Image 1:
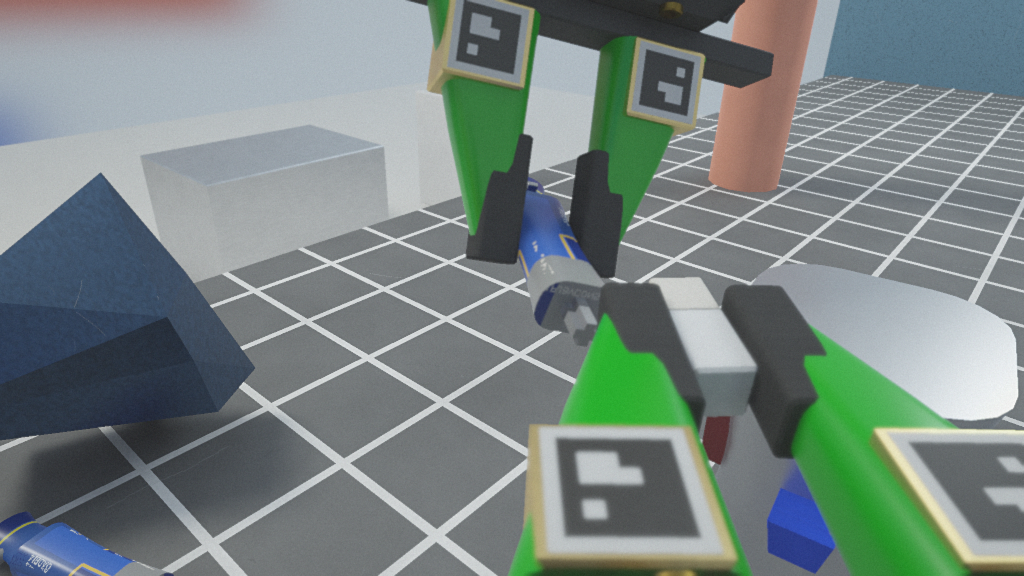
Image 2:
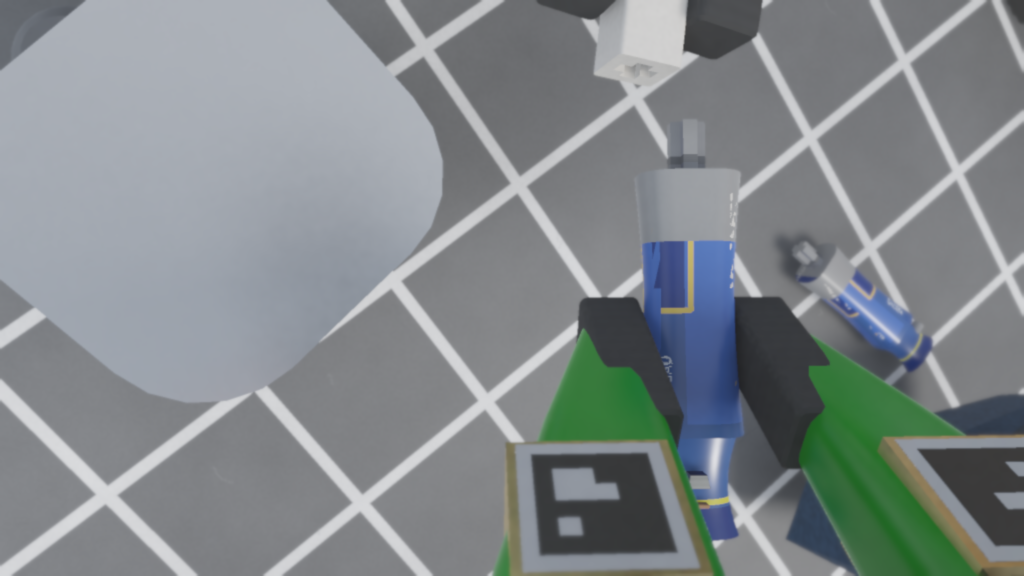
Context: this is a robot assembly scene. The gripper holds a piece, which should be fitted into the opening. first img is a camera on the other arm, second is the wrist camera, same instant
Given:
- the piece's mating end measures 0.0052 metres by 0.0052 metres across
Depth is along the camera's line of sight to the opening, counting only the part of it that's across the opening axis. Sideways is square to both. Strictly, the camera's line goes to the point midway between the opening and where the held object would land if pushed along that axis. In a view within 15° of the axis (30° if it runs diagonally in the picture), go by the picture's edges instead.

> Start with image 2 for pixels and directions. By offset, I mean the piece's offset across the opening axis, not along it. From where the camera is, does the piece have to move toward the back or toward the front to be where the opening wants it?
front
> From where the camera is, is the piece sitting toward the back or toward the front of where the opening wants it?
back
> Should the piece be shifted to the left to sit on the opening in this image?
Yes
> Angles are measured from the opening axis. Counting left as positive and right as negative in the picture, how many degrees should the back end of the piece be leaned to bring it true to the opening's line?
7°
